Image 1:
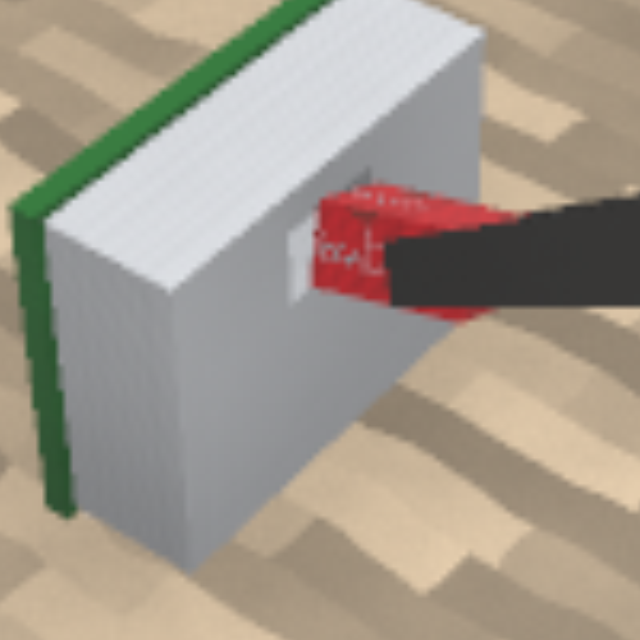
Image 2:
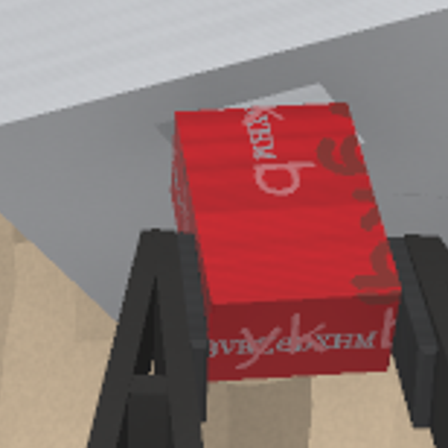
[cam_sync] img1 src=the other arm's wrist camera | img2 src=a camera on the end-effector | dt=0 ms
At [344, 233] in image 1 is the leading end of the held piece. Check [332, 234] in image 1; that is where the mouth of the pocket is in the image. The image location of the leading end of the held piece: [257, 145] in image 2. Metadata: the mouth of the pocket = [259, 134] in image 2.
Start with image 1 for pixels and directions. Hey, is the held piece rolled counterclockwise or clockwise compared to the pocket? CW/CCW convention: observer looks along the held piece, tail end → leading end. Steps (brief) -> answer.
Across its leading end, its midline runs from [338, 275] to [349, 190]
Matched to the pocket, that would run from [349, 267] to [338, 197]
So it's rolled about 28° clockwise
=> clockwise
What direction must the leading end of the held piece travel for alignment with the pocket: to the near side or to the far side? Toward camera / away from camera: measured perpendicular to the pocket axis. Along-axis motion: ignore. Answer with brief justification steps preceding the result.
Image 1: leading end at [344, 233], pocket at [332, 234]
Image 2: leading end at [257, 145], pocket at [259, 134]
Let g be the gap along the axis, d the offset away from image 1's camera, and s the offset downward in image 1
s ≈ -0.9 mm
In image 1 it looks 1.4 mm out along the axis: 0.89 g + 0.46 d = 1.4
In image 2 it looks -0.4 mm across the axis (right is positive): 0.88 d - 0.47 s = -0.4
Solving: g = 2.1 mm, d = -0.9 mm
=> far side
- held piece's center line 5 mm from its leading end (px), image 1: [376, 240]
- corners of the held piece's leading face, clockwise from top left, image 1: [318, 198], [378, 182], [368, 265], [307, 286]
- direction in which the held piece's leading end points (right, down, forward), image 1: [-0.90, -0.21, 0.37]
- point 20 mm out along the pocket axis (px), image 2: [275, 317]
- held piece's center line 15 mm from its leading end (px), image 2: [285, 265]
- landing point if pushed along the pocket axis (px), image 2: [255, 128]
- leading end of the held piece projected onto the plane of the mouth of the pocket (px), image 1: [332, 227]
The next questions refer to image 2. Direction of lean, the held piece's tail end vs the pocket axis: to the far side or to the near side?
near side
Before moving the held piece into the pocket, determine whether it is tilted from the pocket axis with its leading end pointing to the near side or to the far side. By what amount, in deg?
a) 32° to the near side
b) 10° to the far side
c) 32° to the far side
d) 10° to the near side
b
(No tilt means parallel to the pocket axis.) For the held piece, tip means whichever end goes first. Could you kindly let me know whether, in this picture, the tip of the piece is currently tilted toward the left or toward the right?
The tip is tilted toward the left.
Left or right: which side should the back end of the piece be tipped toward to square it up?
Left
